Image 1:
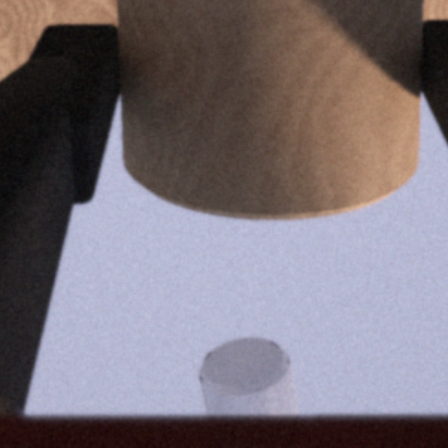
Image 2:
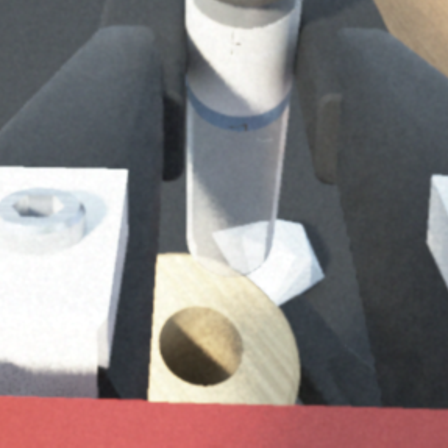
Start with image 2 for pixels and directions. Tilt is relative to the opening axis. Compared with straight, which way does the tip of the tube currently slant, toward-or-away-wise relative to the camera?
Away from the camera

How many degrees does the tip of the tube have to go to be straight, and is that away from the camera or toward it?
6°, toward the camera

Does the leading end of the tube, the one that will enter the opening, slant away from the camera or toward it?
away

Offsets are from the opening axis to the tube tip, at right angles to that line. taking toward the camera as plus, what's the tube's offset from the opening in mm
-1.6 mm

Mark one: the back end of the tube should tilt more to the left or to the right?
right

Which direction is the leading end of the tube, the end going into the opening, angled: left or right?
right
